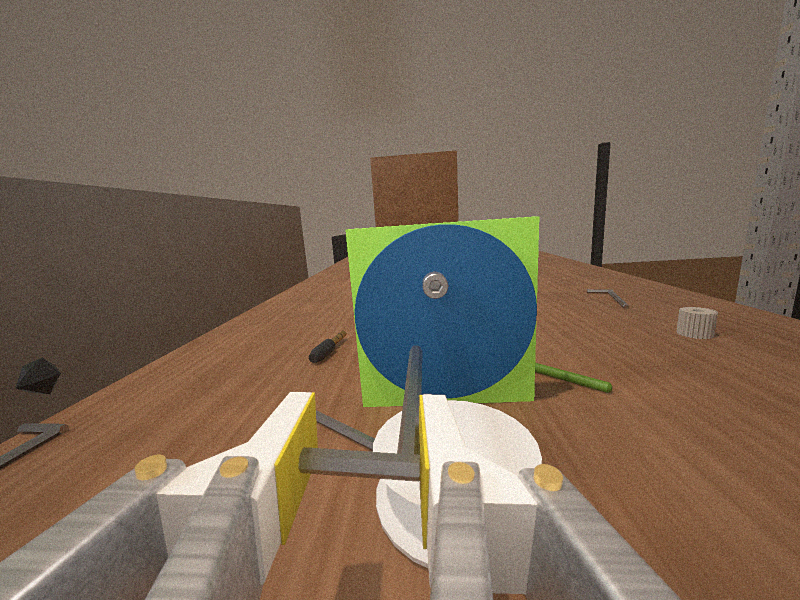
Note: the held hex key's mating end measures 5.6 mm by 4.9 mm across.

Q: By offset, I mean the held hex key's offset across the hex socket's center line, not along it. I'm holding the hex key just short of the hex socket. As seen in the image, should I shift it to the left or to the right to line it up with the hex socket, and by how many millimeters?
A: To the right, 14 mm
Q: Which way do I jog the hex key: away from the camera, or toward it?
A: toward
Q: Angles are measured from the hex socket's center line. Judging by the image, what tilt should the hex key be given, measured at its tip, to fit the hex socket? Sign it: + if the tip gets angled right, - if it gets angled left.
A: -2.3°
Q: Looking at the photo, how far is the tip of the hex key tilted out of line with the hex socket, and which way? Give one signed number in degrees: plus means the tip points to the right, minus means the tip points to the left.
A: 2.3°
